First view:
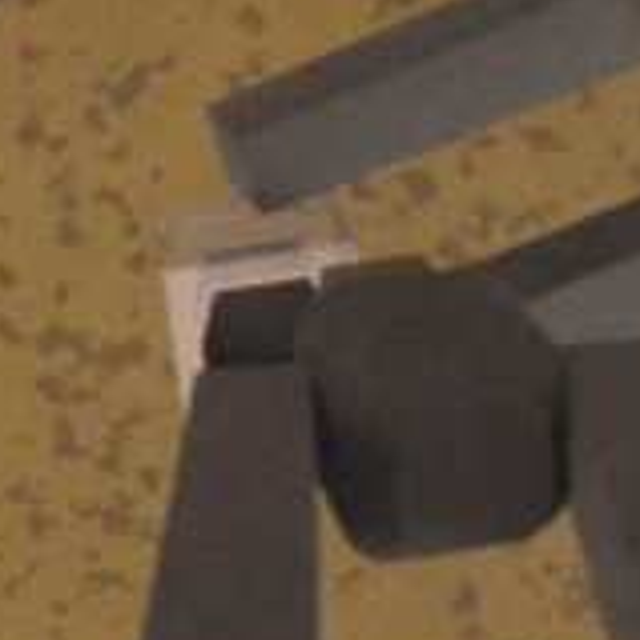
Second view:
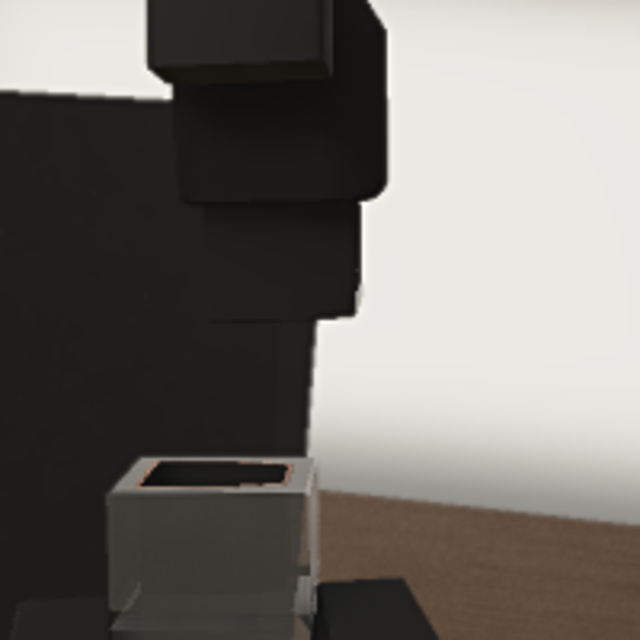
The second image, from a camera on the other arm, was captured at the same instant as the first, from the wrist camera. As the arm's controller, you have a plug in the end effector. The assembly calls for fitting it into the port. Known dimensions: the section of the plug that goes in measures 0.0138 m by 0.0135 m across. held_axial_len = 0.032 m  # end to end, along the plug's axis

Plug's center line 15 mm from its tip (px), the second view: (283, 155)
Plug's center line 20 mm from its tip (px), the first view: (433, 415)
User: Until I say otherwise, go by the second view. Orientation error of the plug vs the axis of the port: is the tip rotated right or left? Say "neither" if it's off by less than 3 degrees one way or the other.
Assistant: neither
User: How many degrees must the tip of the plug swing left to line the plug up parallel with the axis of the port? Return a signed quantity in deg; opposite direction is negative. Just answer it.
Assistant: 1
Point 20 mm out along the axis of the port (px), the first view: (289, 432)
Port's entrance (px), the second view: (217, 474)
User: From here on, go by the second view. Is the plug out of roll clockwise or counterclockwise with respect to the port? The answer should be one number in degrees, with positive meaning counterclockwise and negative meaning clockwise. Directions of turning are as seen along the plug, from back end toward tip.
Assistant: -3
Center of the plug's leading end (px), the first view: (376, 326)
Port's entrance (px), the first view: (270, 347)
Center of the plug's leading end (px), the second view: (288, 309)
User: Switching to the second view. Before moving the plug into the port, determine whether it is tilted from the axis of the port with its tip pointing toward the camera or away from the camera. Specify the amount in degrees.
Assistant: 6 degrees away
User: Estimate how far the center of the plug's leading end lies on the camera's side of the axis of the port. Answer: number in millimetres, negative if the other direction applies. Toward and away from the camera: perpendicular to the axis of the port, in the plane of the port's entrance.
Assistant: 10
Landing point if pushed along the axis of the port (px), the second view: (291, 491)
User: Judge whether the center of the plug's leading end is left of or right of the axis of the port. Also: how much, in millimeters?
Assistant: 8 mm right
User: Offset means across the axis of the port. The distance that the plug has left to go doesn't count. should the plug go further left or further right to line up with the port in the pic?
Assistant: further left
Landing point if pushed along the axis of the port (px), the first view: (350, 258)
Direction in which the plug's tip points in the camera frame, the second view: [0.04, 0.98, 0.20]
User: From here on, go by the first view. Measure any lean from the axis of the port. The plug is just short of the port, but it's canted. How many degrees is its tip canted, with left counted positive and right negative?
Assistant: +6°
